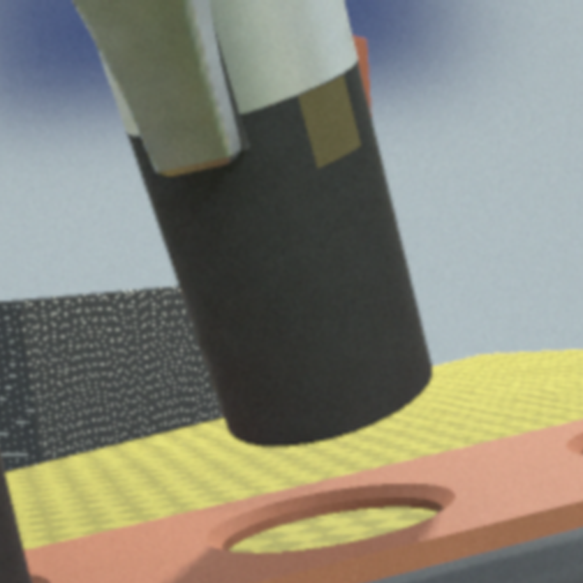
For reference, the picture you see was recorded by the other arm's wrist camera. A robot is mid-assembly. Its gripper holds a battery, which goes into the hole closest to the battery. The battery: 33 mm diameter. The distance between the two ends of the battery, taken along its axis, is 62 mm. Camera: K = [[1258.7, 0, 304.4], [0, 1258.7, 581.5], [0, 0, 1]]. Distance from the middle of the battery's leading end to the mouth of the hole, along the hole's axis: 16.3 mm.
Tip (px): (329, 397)
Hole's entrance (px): (330, 515)
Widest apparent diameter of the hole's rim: 226 px
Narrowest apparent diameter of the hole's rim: 48 px
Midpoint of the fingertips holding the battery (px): (257, 122)
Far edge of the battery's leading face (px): (319, 362)
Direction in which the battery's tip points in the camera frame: [0.27, 0.83, 0.49]
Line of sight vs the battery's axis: 68.4°
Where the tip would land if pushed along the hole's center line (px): (347, 499)
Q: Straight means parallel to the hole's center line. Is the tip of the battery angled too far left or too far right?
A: Too far right
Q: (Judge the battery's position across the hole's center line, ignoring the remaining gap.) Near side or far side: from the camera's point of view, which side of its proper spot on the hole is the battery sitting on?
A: Far side
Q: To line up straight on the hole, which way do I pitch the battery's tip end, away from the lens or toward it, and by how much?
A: Toward the lens, 14.6°
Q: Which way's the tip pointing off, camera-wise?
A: Away from the camera.
